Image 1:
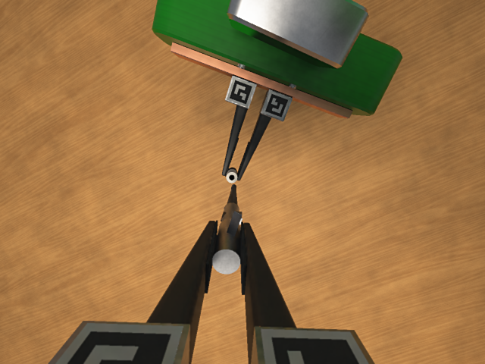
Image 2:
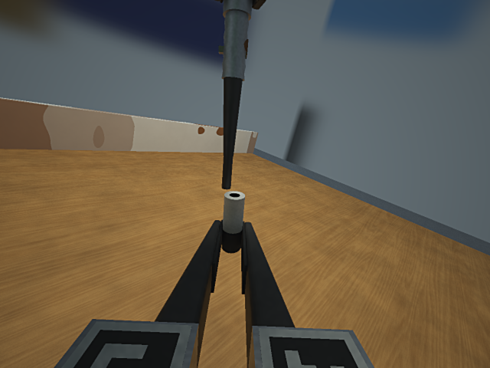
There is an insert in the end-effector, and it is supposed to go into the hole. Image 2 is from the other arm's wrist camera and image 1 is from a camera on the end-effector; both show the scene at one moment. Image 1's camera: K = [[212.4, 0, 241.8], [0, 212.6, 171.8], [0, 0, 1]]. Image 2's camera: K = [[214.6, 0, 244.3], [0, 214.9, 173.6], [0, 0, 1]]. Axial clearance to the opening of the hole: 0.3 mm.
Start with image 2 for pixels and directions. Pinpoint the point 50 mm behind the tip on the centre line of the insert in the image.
(234,51)

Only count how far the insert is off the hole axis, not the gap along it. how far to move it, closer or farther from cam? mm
closer, 5.8 mm

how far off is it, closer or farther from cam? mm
farther, 5.8 mm

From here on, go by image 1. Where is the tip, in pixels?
(234,186)

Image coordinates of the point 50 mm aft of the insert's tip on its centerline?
(230,217)

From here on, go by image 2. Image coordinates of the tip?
(226,188)

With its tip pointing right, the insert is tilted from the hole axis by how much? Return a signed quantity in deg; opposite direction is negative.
0

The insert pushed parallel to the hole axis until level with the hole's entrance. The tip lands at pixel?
(226,188)

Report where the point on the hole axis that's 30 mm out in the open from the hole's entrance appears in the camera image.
(240,113)

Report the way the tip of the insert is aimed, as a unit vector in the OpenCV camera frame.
[-0.08, 0.97, 0.24]

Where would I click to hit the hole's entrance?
(234,195)

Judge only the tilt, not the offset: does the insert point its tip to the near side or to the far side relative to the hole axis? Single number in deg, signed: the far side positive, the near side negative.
-4

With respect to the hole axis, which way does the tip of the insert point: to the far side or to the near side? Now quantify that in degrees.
Near side, 4°

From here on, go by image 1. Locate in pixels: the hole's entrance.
(231,177)

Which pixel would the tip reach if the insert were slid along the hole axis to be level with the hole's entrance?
(234,186)

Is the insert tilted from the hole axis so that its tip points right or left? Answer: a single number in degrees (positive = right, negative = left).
2

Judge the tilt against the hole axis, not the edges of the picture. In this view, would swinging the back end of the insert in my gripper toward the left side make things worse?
Yes
